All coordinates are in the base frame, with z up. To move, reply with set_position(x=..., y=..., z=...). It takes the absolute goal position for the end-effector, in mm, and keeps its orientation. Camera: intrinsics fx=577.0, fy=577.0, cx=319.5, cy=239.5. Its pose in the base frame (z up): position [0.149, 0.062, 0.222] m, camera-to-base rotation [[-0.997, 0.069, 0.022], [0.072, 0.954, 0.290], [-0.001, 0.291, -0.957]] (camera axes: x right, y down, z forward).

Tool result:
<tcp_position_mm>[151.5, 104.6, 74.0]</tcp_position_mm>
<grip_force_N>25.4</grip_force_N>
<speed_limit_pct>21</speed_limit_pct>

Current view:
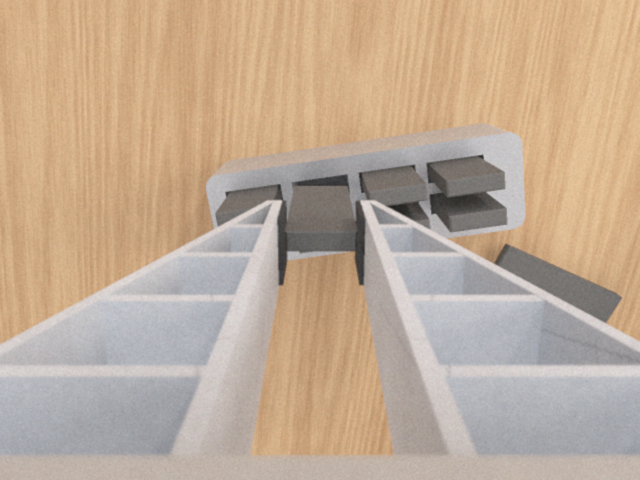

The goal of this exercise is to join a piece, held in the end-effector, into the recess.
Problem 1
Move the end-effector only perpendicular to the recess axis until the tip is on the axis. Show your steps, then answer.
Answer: Now at [151.5, 104.6, 74.0]
Move by [0.0, 0.1, 0.0]
x: 151.5 + 0.0 = 151.5
y: 104.6 + 0.1 = 104.7
z: 74.0 + 0.0 = 74.0
Answer: set_position(x=151.5, y=104.7, z=74.0)
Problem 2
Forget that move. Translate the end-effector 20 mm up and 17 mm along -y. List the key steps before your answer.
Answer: Now at [151.5, 104.6, 74.0]
Move by [0.0, -17.0, 20.0]
x: 151.5 + 0.0 = 151.5
y: 104.6 - 17.0 = 87.6
z: 74.0 + 20.0 = 94.0
Answer: set_position(x=151.5, y=87.6, z=94.0)
